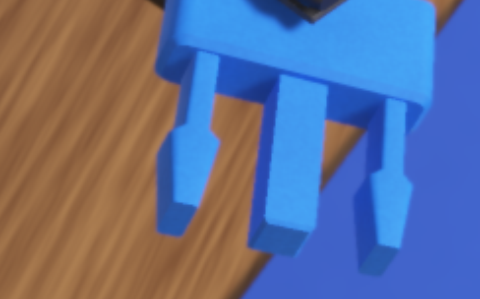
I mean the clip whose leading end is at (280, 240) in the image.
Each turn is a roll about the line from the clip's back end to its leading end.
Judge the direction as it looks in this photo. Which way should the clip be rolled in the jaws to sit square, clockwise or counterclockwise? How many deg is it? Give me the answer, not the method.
Counterclockwise, 15 degrees
